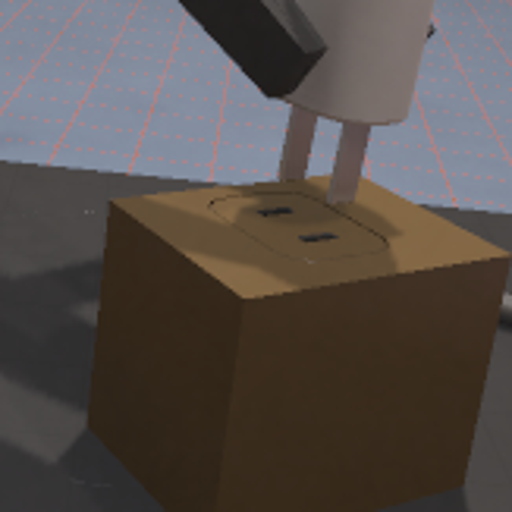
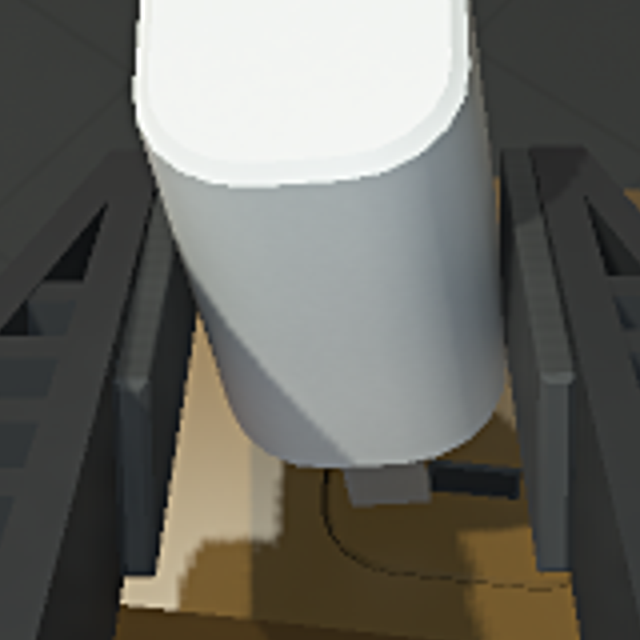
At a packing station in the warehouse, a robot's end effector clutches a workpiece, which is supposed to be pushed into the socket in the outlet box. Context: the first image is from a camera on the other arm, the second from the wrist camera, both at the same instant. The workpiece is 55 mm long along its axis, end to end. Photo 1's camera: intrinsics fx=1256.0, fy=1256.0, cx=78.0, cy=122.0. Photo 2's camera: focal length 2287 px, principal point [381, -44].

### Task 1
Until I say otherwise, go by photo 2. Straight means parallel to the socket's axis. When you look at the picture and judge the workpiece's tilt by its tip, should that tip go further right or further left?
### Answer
The tip should go further left.
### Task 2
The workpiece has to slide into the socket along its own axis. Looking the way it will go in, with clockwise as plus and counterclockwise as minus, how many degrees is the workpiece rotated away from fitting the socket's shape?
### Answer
-8.4°
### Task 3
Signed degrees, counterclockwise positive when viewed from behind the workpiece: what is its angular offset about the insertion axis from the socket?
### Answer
+8.4
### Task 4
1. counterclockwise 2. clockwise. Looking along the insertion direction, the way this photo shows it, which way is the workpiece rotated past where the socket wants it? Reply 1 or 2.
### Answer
1
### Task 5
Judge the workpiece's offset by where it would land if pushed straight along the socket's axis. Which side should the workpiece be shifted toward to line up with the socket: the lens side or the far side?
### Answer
the far side
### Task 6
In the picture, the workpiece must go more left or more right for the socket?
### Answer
More right
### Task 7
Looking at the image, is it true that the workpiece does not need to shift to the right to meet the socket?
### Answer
No
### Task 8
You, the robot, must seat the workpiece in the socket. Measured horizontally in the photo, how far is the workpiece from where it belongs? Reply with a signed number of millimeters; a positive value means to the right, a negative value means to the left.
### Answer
-7.6 mm
